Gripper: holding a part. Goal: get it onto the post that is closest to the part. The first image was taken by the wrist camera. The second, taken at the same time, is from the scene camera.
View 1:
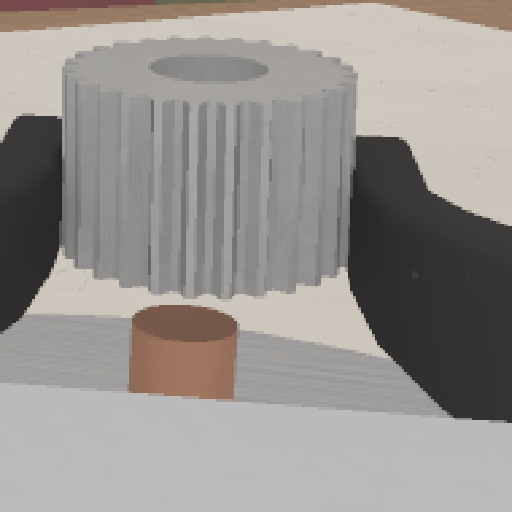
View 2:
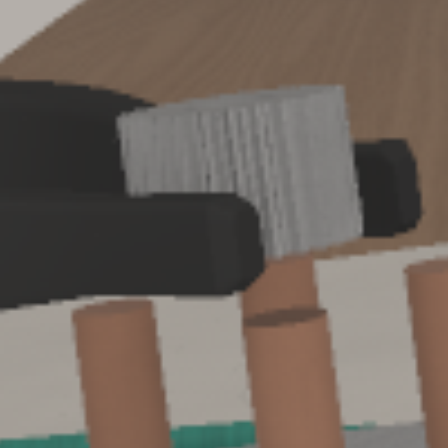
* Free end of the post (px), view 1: (185, 322)
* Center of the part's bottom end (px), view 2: (250, 247)
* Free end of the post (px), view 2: (284, 316)

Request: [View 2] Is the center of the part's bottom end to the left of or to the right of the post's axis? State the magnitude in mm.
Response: 2.6 mm left

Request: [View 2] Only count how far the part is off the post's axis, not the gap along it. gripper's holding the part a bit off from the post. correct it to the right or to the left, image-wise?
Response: to the right
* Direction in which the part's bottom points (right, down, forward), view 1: [-0.01, 0.98, 0.21]
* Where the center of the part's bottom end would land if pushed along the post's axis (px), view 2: (260, 319)
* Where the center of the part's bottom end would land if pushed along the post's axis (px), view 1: (199, 332)
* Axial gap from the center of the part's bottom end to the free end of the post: 7.7 mm

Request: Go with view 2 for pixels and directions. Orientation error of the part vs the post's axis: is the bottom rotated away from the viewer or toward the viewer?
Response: Toward

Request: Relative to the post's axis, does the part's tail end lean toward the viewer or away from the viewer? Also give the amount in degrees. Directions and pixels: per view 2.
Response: 3 degrees away
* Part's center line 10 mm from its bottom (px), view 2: (237, 153)
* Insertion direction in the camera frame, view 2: [0.13, 0.99, 0.01]

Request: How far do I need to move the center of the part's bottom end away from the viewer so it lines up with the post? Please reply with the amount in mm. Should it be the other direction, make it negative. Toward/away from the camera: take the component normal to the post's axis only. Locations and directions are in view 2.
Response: -0.4

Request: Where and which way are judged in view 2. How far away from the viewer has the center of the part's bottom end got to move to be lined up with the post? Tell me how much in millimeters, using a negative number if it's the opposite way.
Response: -0.4
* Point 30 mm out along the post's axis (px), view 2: (247, 36)
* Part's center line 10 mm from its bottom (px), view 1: (207, 132)
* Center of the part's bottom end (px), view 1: (204, 246)

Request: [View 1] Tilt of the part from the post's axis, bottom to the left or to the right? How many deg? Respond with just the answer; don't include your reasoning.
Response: 2 degrees right

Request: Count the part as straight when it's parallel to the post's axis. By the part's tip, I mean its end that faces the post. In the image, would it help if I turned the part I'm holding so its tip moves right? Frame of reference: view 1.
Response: No

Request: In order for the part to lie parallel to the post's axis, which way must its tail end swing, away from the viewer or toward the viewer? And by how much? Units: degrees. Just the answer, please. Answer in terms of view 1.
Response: 2 degrees away
